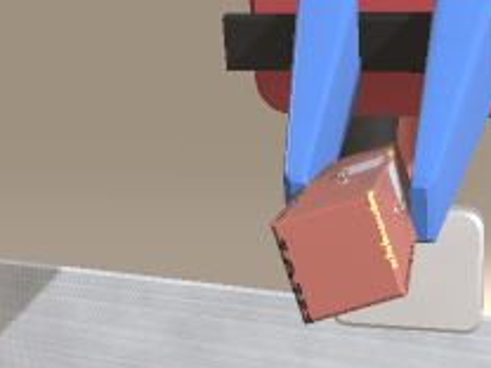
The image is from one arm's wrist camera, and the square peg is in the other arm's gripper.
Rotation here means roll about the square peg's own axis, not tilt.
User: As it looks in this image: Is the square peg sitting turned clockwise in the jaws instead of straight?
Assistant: no
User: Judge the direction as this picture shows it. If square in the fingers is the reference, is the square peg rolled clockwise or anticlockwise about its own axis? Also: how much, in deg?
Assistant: 19.3 degrees anticlockwise
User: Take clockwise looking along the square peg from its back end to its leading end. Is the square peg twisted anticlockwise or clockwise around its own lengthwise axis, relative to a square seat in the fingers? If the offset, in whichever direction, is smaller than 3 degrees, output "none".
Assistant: clockwise
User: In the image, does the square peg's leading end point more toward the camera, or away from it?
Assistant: toward
